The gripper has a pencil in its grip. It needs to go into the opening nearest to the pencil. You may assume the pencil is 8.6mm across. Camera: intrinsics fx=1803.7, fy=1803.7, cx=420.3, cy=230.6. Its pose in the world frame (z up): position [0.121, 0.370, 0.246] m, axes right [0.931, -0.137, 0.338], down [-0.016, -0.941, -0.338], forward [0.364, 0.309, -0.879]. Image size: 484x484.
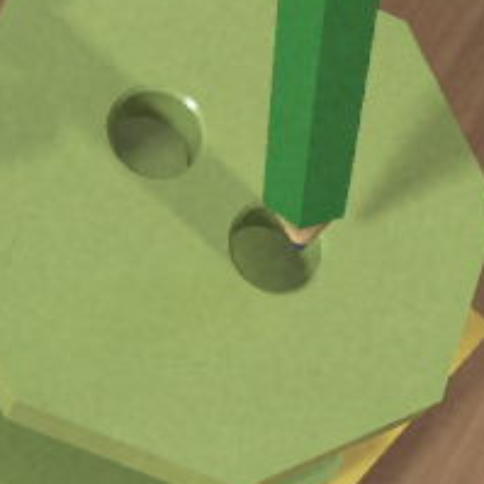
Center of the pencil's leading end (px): (300, 246)
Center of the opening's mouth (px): (278, 246)
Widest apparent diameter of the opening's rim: 92 px
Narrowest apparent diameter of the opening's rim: 83 px
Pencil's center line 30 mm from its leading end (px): (320, 73)
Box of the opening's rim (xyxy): [233, 202, 322, 289]
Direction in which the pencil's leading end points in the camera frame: [-0.11, 0.48, 0.87]
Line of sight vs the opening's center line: 25.1°
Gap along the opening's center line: 6.2 mm
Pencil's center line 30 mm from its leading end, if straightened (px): (403, 124)
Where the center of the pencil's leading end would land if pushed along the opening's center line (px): (282, 266)
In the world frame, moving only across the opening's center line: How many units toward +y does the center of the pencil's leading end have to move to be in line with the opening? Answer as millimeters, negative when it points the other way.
2.2
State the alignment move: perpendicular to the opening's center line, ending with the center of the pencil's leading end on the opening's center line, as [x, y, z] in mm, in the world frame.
[-0.2, 2.2, 0.0]
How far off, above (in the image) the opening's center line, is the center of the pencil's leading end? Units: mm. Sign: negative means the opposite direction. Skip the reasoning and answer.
-2.1
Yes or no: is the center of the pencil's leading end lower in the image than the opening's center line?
Yes
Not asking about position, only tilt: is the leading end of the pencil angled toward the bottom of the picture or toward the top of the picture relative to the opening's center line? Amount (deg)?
Down, 7.7°
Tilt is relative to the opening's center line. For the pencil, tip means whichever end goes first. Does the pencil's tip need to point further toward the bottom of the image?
No
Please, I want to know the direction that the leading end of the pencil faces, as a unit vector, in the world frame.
[0.20, -0.16, -0.97]
